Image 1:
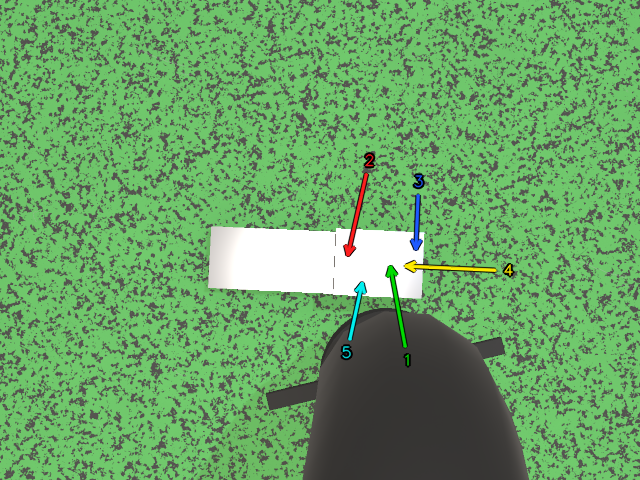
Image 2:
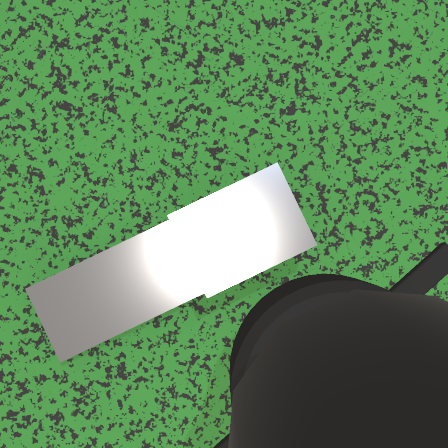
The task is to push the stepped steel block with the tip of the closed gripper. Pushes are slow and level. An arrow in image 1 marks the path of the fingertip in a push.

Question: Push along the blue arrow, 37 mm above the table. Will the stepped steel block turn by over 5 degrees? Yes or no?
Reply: Yes
